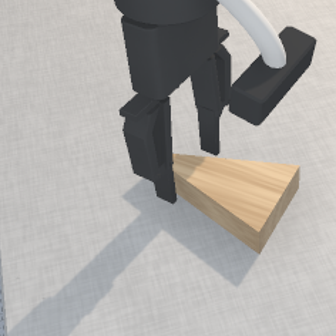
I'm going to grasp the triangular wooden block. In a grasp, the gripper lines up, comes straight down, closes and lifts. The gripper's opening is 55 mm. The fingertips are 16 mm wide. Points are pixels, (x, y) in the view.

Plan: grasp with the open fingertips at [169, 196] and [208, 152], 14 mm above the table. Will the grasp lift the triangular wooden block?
Yes.
